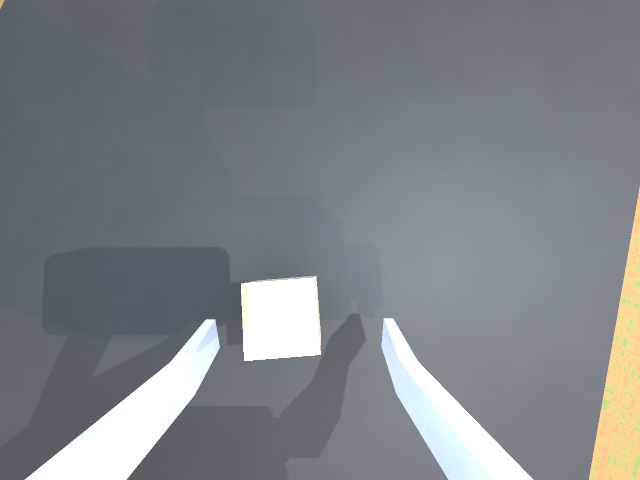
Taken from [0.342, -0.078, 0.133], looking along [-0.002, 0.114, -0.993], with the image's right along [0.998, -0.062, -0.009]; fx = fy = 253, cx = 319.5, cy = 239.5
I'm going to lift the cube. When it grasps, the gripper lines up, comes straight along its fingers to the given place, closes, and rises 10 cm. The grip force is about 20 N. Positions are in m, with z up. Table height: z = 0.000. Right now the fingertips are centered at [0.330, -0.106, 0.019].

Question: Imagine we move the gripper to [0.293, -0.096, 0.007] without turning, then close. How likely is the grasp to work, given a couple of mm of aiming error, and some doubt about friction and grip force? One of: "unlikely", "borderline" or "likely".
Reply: unlikely

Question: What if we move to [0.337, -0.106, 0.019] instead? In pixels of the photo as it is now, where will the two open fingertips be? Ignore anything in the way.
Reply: [233, 333] and [398, 332]
